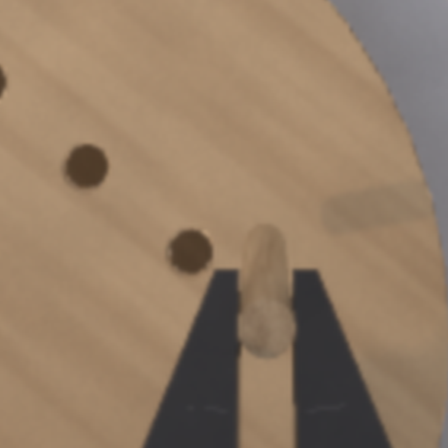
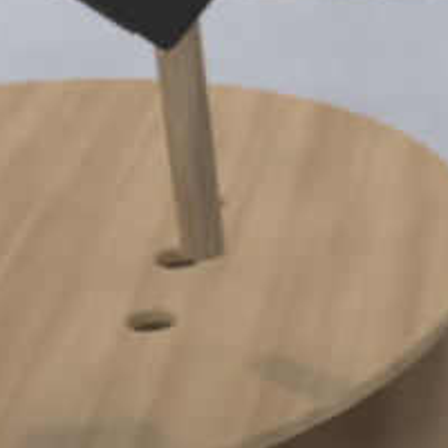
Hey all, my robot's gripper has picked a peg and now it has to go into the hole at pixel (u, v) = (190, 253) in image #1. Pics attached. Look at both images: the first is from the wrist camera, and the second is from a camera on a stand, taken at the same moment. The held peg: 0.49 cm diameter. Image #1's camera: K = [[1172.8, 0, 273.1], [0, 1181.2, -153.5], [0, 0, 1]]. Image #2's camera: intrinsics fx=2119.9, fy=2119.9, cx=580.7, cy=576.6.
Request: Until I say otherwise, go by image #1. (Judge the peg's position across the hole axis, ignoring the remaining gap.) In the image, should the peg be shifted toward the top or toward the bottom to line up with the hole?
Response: Toward the bottom
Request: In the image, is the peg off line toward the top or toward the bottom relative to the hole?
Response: Toward the top
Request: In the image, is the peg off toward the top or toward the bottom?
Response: Top
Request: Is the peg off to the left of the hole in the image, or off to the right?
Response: It's off to the right.
